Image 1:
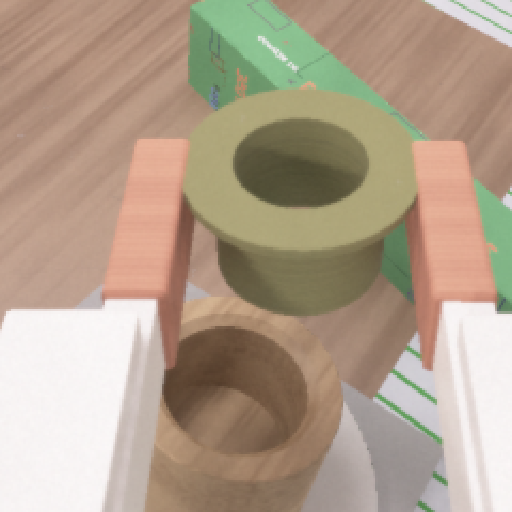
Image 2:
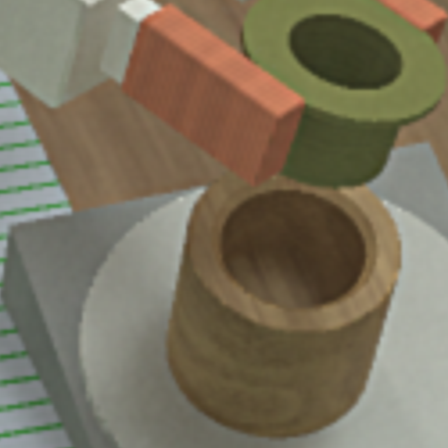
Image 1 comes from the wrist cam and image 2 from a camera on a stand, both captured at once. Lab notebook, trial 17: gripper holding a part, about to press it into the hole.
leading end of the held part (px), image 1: (300, 250)
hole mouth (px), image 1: (237, 380)
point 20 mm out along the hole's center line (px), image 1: (260, 315)
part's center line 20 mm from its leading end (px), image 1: (300, 167)
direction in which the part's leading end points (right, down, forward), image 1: [-0.01, 0.79, 0.61]
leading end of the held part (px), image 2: (314, 138)
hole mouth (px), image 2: (294, 242)
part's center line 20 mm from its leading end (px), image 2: (343, 57)
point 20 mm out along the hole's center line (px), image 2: (308, 182)
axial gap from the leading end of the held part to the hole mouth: 37.6 mm
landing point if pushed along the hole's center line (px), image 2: (287, 253)
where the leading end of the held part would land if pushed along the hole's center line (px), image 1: (254, 379)
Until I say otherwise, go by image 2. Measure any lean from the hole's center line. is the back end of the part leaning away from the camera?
yes
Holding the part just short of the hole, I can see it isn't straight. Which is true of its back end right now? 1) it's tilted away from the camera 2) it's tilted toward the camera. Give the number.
1
